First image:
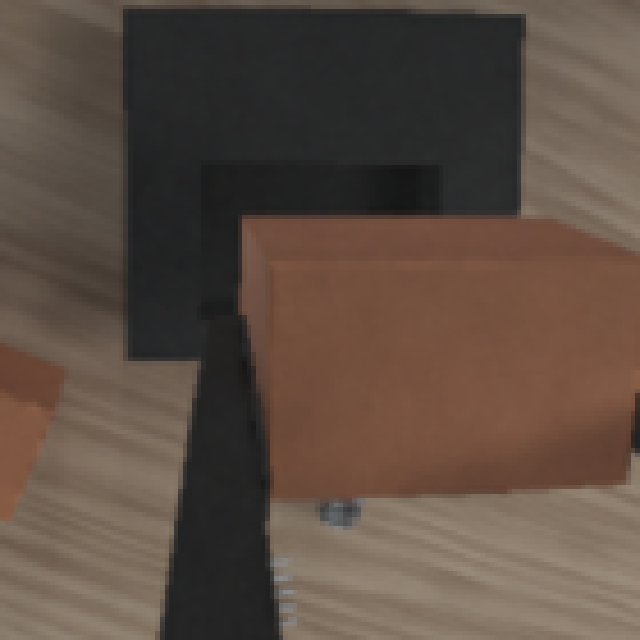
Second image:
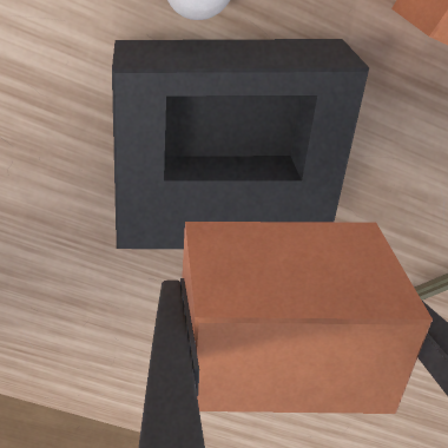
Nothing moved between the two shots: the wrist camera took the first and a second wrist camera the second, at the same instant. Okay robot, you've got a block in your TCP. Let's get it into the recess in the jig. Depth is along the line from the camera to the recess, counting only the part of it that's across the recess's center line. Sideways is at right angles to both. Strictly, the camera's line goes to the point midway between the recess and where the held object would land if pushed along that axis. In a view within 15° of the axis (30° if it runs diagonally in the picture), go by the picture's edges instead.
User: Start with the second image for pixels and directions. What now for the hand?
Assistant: It's lined up and straight, so slide it straight in.
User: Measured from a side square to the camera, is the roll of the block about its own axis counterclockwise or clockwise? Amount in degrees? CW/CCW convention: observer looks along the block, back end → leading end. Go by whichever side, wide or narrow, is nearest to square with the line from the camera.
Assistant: Clockwise, 19.6 degrees
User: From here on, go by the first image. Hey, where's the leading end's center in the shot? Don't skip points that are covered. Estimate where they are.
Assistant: (397, 314)
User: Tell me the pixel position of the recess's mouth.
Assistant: (321, 242)
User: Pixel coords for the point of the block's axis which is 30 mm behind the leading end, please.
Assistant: (445, 364)
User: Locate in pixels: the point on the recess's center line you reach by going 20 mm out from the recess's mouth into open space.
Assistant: (335, 258)
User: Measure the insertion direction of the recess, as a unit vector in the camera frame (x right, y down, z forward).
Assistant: [0.02, -0.15, 0.99]
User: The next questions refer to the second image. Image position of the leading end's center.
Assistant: (272, 266)
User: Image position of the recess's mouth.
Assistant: (237, 140)
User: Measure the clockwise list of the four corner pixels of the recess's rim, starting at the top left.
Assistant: (166, 95), (317, 95), (301, 181), (163, 181)
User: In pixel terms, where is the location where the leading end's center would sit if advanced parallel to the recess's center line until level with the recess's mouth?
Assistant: (235, 143)
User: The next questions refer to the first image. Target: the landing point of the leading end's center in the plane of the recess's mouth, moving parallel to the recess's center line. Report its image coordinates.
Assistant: (324, 237)
